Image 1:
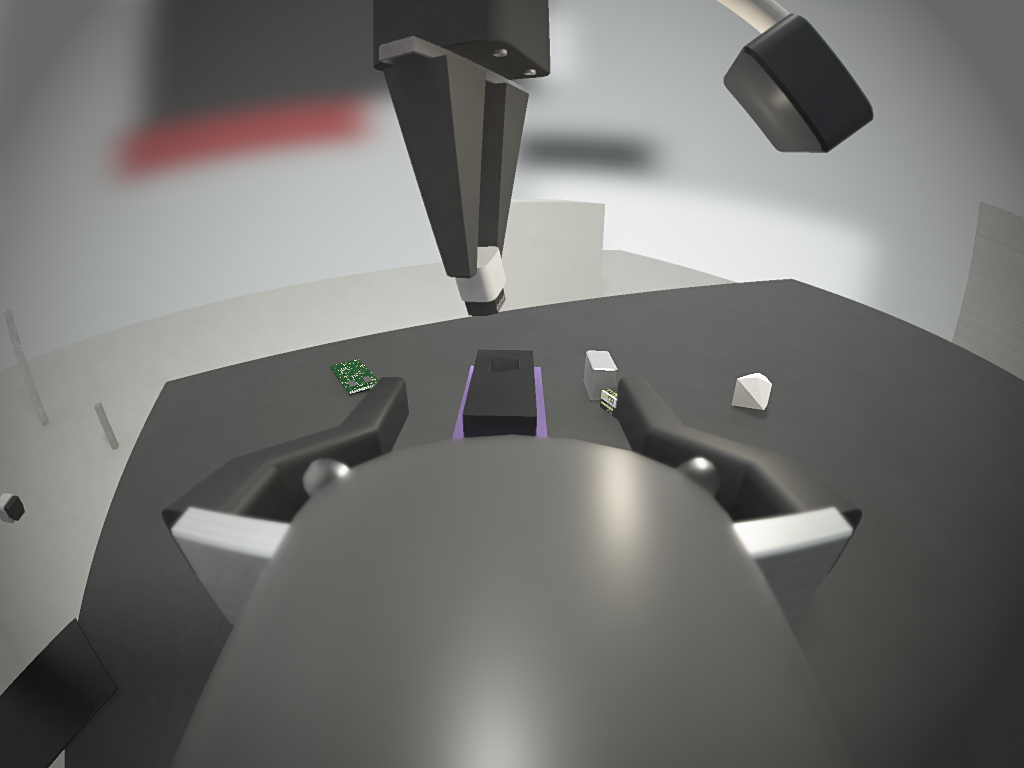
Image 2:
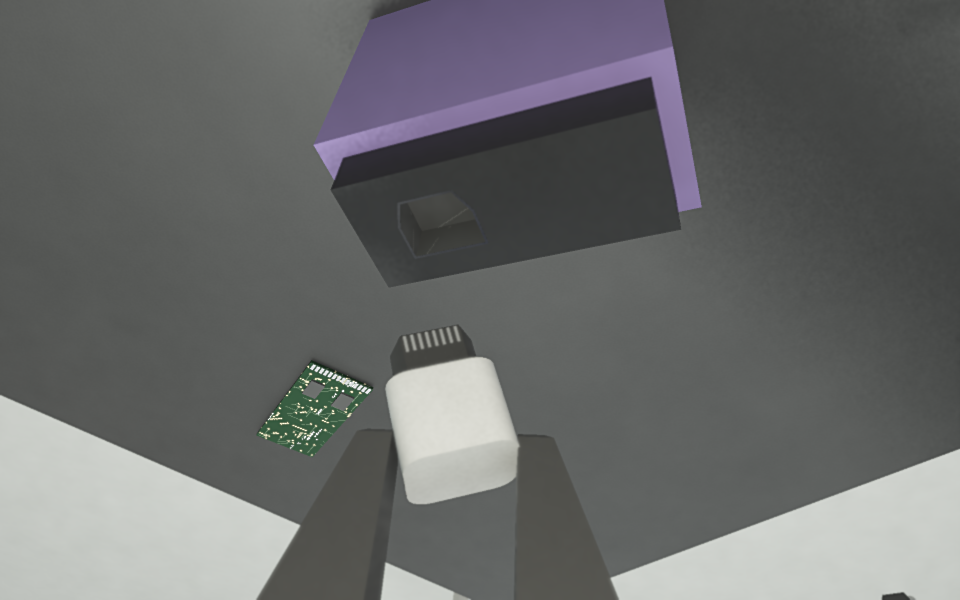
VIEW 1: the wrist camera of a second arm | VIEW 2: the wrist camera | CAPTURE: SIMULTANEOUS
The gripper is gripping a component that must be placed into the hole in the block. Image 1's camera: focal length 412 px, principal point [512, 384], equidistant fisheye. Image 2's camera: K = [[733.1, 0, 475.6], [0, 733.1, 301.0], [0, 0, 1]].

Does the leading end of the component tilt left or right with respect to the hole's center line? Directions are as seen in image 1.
right

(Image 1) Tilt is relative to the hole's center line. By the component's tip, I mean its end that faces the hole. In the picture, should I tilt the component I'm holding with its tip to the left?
Yes

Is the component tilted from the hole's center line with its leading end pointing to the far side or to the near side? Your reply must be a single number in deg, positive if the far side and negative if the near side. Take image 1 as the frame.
16

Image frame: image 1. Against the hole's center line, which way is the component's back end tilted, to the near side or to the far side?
near side

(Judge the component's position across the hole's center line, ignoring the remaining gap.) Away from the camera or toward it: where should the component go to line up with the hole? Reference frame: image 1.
Toward it

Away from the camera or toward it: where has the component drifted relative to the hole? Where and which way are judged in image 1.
Away from it

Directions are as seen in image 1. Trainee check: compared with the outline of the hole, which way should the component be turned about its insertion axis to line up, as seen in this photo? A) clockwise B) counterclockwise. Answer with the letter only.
B

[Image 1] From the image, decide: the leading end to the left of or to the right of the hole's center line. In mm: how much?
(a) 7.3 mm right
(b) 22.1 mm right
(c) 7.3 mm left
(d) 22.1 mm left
c
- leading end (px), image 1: [488, 306]
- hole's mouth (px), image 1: [504, 364]
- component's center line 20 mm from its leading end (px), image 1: [478, 269]
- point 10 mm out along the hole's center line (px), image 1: [504, 345]
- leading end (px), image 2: [431, 351]
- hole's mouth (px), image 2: [438, 224]
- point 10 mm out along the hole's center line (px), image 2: [431, 256]
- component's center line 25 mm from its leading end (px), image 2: [461, 467]
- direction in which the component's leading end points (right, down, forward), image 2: [-0.24, -0.75, 0.62]
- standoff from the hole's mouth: 29.2 mm
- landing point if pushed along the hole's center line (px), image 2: [449, 250]
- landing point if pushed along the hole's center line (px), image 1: [489, 363]
